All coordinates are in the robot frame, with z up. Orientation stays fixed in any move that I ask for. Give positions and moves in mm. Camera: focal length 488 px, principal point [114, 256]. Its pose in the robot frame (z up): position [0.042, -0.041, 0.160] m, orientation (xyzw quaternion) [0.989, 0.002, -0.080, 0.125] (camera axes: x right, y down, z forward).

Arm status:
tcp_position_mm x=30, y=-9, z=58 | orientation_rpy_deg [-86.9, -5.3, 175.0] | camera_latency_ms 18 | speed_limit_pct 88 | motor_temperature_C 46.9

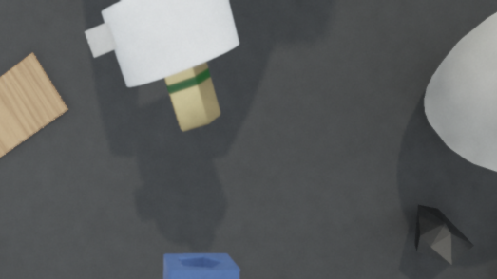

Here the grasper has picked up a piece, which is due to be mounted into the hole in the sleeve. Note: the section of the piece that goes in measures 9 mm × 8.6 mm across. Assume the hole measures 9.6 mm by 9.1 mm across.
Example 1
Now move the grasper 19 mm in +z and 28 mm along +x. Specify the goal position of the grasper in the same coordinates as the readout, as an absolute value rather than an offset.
x=58, y=-9, z=77

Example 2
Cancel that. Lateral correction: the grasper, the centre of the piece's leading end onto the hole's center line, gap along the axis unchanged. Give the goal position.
x=31, y=-9, z=59
